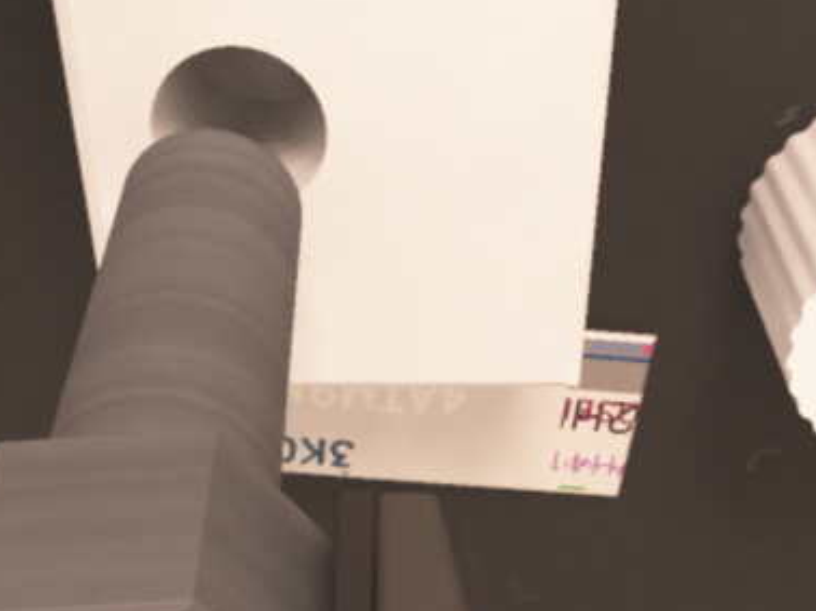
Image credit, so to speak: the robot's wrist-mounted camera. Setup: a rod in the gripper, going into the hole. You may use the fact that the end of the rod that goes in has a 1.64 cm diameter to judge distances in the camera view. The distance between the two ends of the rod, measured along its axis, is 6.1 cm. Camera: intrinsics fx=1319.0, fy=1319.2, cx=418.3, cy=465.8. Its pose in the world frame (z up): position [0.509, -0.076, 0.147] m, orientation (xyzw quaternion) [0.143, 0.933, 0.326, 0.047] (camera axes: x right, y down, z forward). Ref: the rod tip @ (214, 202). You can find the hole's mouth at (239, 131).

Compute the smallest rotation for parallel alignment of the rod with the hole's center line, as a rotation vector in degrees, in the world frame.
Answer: [3, 0, 0]
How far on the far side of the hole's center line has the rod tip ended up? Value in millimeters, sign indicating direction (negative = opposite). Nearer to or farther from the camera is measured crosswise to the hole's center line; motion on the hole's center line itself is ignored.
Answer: 3.5
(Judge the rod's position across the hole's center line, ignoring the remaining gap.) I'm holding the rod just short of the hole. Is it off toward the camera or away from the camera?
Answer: It's off away from the camera.
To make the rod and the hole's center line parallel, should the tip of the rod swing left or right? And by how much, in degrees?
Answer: 2° right
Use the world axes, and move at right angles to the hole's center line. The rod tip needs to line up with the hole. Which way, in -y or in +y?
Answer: -y
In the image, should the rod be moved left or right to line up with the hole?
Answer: Right
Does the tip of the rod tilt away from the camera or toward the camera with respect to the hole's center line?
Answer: Toward
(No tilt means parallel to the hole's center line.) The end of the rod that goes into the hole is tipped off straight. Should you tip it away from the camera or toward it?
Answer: away
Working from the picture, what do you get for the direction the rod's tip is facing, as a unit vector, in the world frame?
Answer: [0.00, -0.05, -1.00]
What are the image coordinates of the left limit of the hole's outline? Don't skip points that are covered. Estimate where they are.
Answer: (151, 106)
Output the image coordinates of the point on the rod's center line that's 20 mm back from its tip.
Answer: (190, 329)
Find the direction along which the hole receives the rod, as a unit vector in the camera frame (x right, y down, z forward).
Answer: [-0.01, -0.62, 0.78]
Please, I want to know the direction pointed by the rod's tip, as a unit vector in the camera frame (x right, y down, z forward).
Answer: [-0.02, -0.66, 0.75]
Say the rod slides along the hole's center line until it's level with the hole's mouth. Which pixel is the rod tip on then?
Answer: (224, 162)
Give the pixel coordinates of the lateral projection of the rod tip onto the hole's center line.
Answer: (229, 171)
